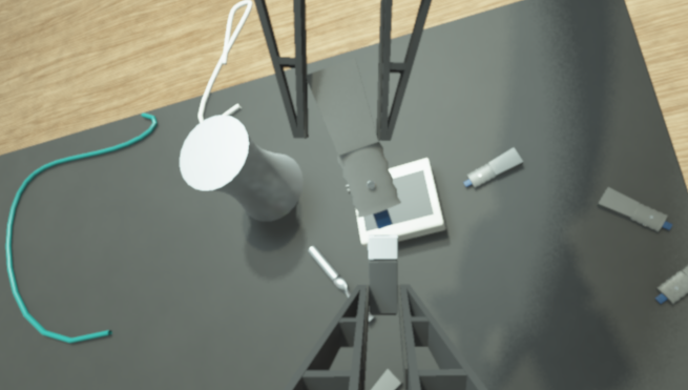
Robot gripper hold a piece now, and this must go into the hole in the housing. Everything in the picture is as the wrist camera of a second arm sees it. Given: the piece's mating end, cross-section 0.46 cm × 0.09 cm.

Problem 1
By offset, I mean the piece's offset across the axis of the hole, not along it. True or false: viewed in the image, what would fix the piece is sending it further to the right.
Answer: False

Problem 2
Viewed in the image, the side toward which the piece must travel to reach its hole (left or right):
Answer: Left

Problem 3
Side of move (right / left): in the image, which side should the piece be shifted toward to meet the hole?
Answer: Left

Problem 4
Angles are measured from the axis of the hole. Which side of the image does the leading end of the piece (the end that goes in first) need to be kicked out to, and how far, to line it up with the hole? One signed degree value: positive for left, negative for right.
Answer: 18.2°
